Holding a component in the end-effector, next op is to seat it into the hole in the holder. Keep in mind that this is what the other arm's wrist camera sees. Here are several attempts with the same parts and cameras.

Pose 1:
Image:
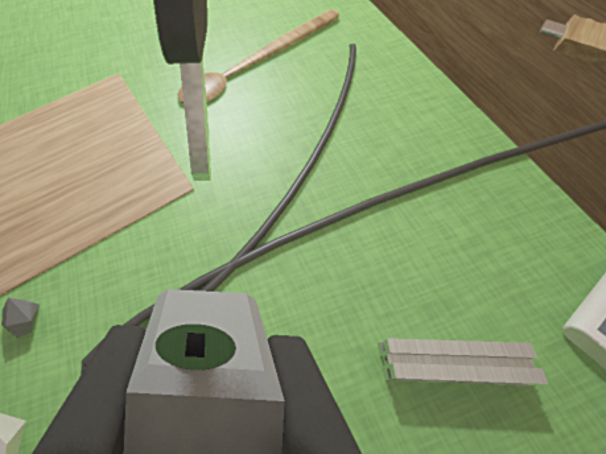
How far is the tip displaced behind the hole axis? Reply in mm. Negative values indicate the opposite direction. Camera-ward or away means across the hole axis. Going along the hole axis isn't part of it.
4.2
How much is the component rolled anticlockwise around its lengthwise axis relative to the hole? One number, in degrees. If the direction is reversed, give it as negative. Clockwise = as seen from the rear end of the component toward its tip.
-2
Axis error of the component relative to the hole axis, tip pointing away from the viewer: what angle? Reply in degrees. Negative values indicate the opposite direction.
30

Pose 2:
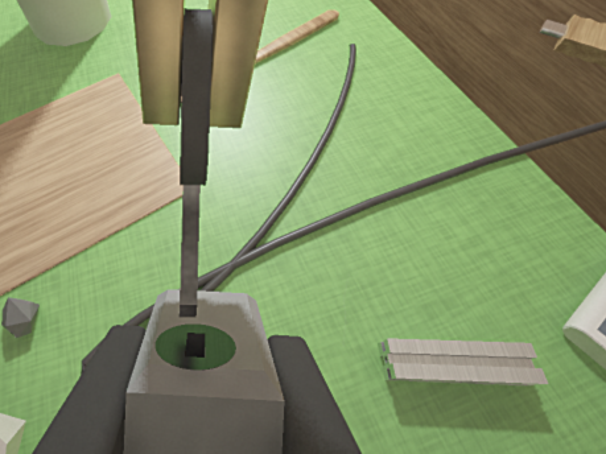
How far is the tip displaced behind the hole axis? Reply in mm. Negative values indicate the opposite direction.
3.8
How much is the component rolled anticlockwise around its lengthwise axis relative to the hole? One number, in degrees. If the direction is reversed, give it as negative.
4
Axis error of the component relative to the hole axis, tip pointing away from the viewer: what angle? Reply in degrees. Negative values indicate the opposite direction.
0
